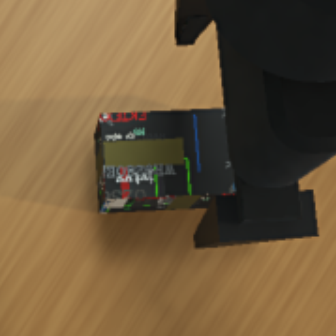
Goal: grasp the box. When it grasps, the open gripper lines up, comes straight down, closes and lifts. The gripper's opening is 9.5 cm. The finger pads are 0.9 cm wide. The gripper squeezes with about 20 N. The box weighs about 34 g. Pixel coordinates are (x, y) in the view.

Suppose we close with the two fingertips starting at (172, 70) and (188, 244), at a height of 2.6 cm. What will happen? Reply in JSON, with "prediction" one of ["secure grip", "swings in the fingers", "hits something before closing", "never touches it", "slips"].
{"prediction": "secure grip"}
